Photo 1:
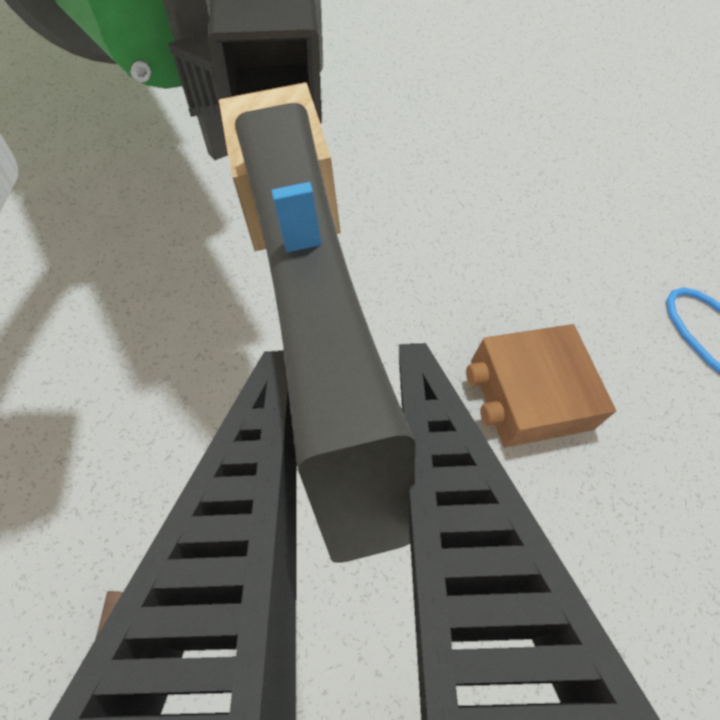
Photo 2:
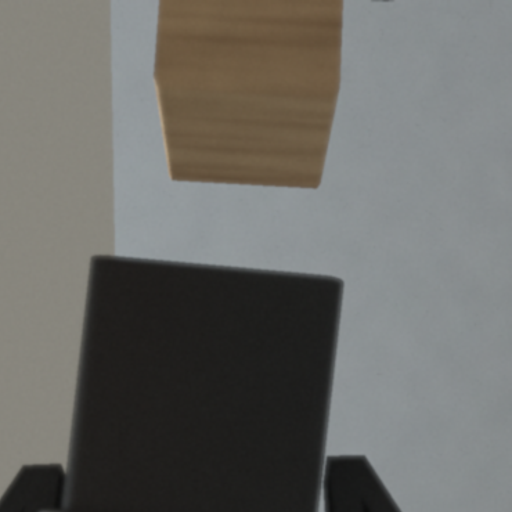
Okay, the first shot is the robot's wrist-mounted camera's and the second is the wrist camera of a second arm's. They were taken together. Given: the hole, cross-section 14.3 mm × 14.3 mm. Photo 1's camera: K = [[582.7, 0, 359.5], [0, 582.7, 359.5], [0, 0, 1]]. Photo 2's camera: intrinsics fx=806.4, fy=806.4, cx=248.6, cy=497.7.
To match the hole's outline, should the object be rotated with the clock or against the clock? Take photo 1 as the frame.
with
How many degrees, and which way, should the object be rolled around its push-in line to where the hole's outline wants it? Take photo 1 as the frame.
4.6° clockwise.
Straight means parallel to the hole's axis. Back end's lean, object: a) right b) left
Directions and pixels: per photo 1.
a
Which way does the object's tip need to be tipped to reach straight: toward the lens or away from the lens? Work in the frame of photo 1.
Toward the lens, by 4.7°.
